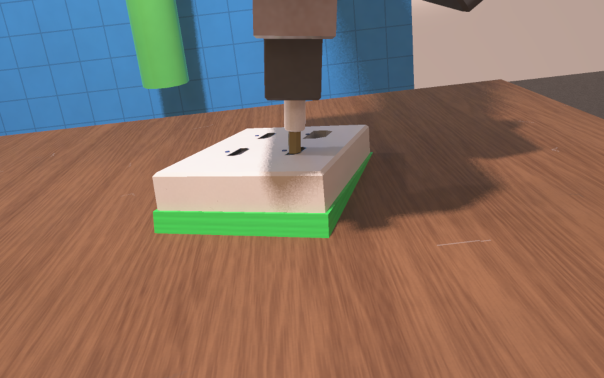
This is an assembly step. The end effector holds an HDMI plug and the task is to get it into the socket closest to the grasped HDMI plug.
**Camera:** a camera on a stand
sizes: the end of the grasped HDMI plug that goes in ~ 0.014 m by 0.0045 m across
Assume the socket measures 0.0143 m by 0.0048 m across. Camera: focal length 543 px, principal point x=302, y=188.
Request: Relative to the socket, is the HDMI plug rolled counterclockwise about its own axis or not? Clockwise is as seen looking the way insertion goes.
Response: yes
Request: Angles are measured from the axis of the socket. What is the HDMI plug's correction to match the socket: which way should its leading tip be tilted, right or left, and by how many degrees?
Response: Right, 5 degrees
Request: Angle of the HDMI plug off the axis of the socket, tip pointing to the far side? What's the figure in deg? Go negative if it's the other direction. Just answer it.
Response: 7
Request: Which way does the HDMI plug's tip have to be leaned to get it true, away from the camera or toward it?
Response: Toward
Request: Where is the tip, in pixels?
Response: x=294, y=148
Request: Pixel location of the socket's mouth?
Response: x=296, y=150
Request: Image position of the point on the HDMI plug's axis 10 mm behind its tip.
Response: x=294, y=123
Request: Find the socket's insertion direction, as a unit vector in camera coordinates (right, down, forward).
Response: [0.08, 0.96, 0.27]
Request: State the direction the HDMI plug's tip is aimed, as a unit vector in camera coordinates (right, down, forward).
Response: [-0.01, 0.93, 0.38]
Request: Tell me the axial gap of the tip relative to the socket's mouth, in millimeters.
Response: 1.0
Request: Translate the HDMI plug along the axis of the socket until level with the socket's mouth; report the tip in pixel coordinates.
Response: x=294, y=150
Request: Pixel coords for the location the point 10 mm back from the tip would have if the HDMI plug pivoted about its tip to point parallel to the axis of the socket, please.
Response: x=292, y=123
